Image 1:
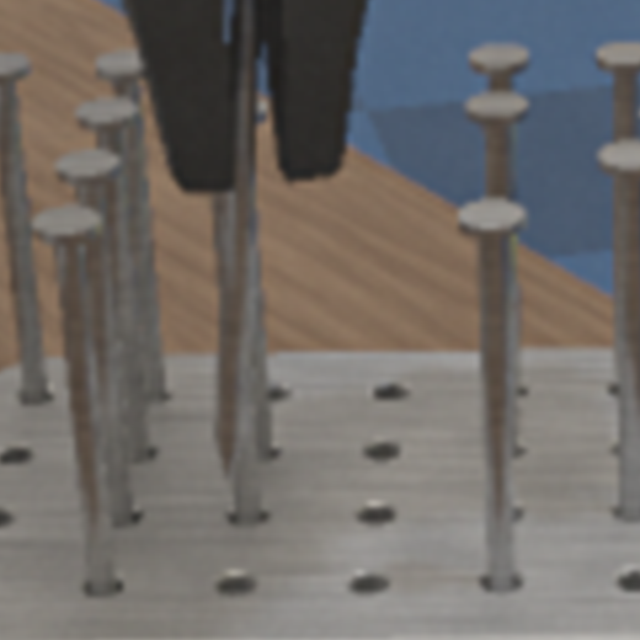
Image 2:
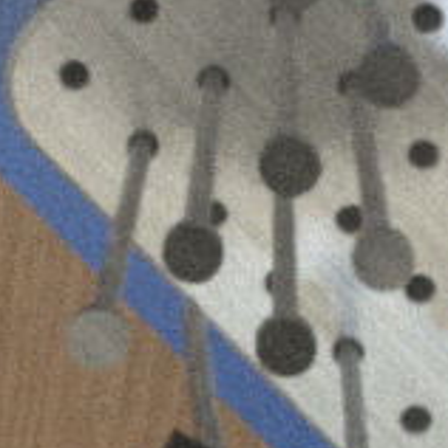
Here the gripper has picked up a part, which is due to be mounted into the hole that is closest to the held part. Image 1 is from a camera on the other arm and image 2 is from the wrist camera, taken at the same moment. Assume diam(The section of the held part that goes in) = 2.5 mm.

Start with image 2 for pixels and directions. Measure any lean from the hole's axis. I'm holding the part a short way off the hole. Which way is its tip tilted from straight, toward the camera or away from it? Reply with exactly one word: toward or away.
away
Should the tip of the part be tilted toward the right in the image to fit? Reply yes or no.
yes
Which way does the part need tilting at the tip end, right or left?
Right
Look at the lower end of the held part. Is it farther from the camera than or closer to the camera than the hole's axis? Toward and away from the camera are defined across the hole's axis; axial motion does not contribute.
Farther
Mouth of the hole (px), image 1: (235, 583)
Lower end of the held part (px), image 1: (227, 477)
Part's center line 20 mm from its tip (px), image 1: (236, 254)
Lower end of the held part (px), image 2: (190, 295)
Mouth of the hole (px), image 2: (211, 214)
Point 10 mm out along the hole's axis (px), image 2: (206, 264)
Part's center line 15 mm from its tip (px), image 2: (202, 389)
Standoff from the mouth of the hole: 12 mm
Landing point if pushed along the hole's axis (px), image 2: (197, 232)
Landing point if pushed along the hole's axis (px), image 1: (236, 600)
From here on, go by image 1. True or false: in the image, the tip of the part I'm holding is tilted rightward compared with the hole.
False
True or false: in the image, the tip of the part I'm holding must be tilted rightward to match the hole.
True
